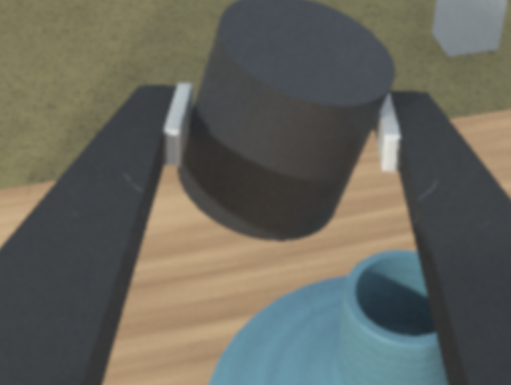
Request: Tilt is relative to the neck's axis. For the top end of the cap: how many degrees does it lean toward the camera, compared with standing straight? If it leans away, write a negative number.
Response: -2°

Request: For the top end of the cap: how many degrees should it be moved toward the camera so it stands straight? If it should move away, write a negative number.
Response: +2°

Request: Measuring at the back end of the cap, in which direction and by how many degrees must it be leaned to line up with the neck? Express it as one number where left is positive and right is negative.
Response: +15°

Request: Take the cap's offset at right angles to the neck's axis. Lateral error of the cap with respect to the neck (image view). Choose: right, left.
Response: Left

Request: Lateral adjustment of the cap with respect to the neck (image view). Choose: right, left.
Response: Right
